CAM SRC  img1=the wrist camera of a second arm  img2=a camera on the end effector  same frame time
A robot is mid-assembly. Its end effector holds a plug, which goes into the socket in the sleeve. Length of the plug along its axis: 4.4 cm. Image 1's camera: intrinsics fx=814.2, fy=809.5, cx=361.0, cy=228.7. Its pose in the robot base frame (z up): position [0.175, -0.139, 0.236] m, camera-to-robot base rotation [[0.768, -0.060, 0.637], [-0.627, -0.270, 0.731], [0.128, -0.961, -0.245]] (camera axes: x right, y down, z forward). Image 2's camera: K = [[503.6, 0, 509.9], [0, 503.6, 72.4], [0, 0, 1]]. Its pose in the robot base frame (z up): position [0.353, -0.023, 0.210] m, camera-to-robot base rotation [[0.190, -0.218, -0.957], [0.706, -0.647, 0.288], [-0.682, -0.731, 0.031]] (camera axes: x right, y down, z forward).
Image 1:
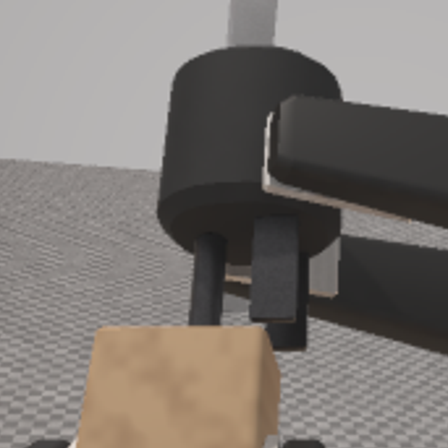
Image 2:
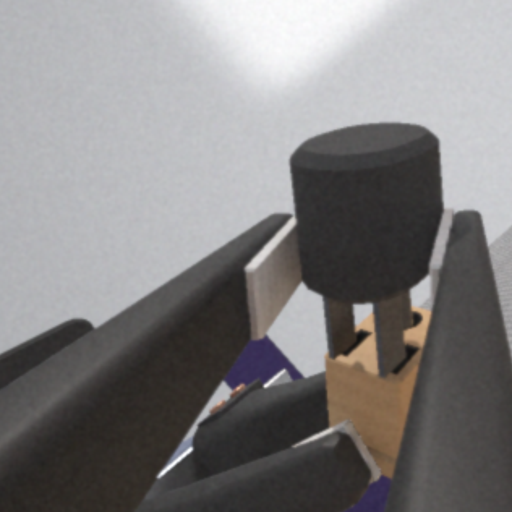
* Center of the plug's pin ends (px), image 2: (384, 343)
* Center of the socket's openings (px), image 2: (392, 335)

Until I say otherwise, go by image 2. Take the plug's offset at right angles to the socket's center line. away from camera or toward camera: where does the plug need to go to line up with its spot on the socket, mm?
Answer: away from camera, 7 mm

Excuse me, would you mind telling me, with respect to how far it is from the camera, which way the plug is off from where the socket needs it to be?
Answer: Too near the camera
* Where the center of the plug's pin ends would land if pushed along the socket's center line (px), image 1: (242, 359)
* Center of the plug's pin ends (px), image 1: (243, 337)
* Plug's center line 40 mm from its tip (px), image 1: (258, 108)
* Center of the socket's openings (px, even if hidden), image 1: (194, 352)

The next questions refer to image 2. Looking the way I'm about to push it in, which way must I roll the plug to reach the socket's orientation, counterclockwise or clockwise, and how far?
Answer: Counterclockwise, 2°.

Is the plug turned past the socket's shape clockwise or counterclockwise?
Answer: clockwise
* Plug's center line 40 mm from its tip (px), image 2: (368, 156)
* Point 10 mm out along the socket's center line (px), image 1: (202, 287)
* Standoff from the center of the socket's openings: 3 mm
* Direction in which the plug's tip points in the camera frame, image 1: [0.01, 0.90, -0.45]

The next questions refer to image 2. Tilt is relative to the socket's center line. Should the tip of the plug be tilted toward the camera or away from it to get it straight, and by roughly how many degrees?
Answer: Away from the camera, 2°
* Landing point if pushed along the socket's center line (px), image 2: (385, 357)
